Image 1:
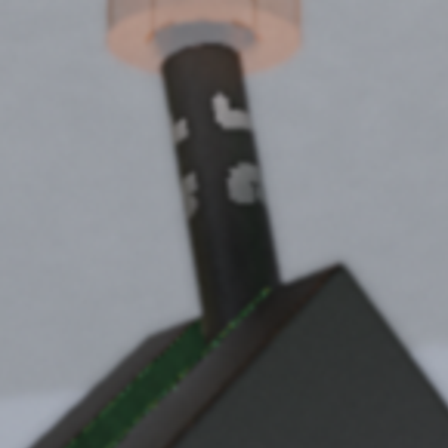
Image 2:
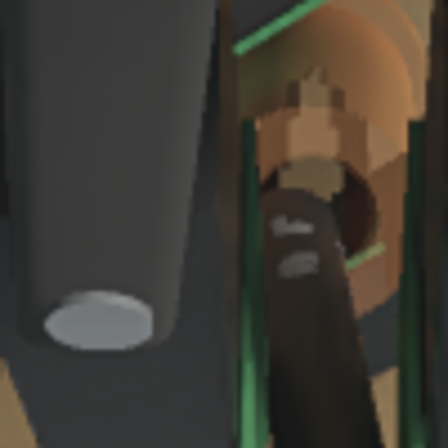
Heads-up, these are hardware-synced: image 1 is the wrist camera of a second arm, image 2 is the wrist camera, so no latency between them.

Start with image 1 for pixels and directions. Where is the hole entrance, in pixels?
[203, 43]

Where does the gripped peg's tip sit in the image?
[199, 58]

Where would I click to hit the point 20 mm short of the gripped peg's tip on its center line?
[241, 296]

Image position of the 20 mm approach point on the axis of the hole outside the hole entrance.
[203, 286]

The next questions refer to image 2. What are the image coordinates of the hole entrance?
[311, 218]

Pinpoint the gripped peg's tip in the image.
[288, 229]

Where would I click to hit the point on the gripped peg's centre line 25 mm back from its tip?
[320, 406]

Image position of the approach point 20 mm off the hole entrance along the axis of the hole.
[308, 317]

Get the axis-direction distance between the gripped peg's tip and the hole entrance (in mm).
0.6 mm

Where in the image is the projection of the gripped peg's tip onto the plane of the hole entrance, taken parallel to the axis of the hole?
[288, 227]

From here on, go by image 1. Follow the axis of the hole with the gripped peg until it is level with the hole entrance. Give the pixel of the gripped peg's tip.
[199, 51]

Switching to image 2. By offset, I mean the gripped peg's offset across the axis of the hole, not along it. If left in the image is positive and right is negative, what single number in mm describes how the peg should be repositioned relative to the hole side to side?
-1.5 mm

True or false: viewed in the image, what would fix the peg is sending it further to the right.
True

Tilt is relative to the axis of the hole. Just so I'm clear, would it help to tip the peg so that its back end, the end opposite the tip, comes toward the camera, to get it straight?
Yes

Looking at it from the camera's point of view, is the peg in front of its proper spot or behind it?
behind

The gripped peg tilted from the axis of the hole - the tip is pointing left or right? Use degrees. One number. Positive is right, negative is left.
-6

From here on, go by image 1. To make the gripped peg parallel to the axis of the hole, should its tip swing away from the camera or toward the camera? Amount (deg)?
0°
